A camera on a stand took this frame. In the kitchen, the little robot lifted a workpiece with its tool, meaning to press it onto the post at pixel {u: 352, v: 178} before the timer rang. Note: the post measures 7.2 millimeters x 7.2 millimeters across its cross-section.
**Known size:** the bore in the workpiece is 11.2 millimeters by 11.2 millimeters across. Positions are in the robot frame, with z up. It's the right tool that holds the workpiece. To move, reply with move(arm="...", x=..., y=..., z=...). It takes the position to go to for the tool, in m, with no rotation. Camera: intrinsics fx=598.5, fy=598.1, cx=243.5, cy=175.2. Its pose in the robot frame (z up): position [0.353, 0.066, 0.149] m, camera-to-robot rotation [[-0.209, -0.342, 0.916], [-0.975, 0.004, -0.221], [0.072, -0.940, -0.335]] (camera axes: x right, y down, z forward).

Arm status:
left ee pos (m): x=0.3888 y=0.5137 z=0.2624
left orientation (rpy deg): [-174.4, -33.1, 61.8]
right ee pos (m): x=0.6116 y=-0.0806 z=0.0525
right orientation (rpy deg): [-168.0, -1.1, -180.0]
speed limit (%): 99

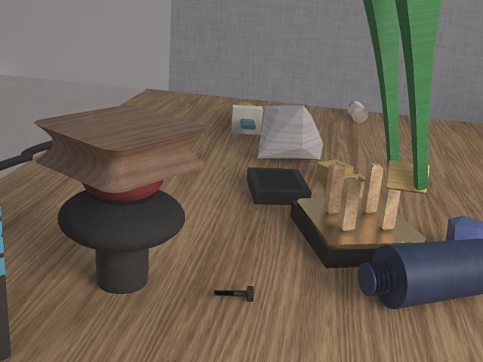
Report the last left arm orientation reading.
[-174.4, -33.1, 61.8]

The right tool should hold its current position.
move(arm="right", x=0.6116, y=-0.0806, z=0.0525)
